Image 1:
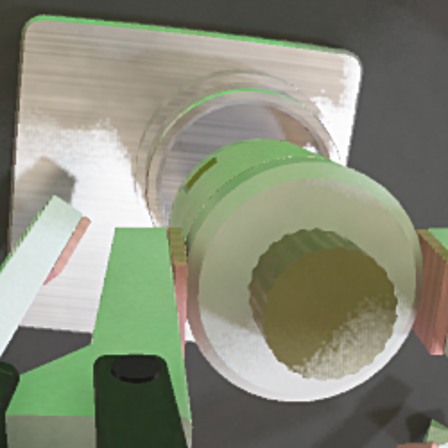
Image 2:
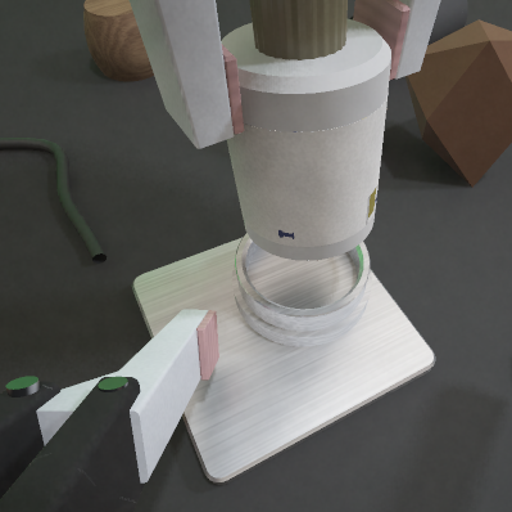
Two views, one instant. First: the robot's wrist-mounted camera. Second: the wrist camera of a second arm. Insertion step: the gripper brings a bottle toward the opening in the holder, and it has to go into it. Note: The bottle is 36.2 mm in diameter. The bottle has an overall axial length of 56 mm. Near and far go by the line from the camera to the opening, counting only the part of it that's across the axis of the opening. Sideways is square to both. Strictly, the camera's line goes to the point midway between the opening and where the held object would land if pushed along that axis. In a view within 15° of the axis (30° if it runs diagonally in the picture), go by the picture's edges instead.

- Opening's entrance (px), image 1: (246, 188)
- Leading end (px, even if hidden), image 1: (259, 229)
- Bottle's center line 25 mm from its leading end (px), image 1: (283, 258)
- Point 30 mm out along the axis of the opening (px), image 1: (269, 235)
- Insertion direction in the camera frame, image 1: [-0.03, -0.33, 0.94]
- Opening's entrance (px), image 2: (303, 258)
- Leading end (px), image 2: (309, 220)
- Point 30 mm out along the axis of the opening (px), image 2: (306, 186)
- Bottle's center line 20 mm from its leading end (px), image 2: (306, 155)
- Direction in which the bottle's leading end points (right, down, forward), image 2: [0.02, 0.62, 0.78]
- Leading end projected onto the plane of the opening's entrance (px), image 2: (307, 263)
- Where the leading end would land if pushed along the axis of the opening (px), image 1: (245, 199)
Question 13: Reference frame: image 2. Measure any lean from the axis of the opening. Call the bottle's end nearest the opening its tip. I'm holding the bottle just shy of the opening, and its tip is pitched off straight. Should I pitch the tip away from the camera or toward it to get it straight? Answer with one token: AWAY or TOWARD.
AWAY
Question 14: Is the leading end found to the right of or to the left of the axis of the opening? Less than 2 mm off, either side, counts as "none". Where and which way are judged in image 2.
none
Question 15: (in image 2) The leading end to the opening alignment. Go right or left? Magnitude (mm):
Left, 1 mm
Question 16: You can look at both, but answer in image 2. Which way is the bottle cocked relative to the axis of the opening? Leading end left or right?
Right
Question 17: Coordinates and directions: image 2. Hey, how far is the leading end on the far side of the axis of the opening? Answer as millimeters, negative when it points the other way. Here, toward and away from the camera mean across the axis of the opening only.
-2
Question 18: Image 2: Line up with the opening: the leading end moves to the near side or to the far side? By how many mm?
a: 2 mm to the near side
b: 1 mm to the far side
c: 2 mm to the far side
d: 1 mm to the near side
c
